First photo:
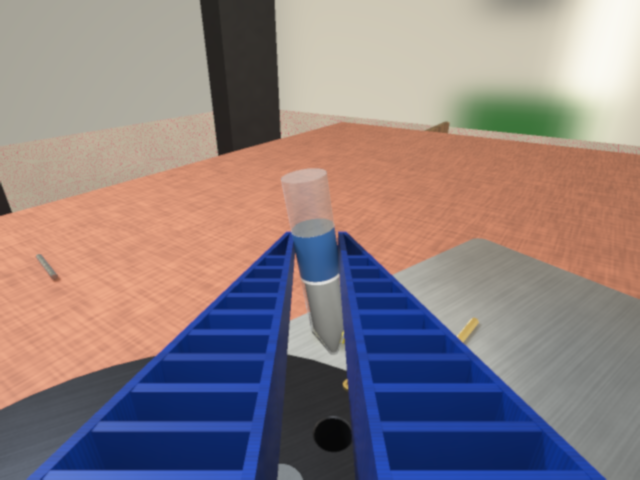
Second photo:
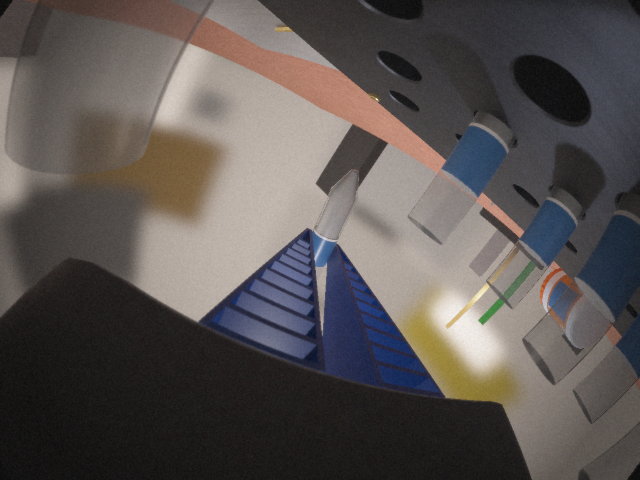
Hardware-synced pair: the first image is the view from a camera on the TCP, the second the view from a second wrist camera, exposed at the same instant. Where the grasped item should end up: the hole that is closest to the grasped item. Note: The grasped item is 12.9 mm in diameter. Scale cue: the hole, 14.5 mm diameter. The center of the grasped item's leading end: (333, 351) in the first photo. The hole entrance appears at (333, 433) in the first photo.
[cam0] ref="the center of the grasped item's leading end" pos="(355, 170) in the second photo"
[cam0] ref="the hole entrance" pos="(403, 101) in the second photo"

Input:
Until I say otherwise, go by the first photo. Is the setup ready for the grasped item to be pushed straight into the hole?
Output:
No. Swing the grasped item's tail end 8.4° right, pivoting on its tip. Shift the grasped item 4.5 mm towards the camera. Then guide it straight in.
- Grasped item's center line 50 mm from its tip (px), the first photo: (311, 222)
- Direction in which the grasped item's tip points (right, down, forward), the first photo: [0.15, 0.89, 0.43]
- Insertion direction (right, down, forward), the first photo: [0.01, 0.90, 0.44]
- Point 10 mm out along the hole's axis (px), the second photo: (391, 120)
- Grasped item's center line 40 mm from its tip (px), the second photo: (320, 245)
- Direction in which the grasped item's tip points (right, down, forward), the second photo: [0.38, -0.82, -0.43]
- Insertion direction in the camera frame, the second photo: [0.51, -0.77, -0.39]
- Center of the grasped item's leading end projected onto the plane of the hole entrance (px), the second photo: (400, 102)
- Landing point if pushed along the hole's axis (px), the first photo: (332, 422)

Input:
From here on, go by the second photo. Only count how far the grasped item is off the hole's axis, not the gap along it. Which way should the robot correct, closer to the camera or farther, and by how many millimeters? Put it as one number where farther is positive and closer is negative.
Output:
-4.4 mm

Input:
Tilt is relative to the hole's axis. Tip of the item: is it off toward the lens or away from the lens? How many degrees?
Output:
Toward the lens, 2.2°

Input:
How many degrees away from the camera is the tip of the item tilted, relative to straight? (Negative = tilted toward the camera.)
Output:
-2.2°
